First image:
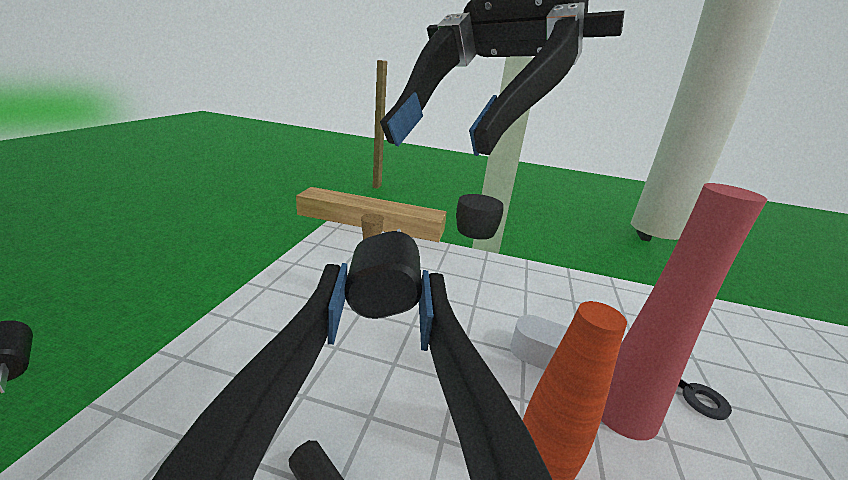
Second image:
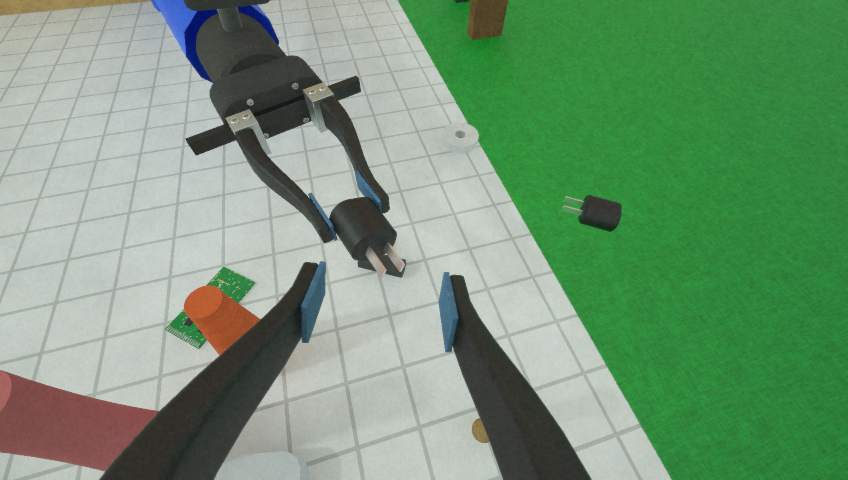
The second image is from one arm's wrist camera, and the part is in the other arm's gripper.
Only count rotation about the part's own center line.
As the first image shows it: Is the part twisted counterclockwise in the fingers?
yes
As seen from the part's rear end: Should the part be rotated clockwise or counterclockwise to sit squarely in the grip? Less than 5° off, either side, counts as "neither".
clockwise
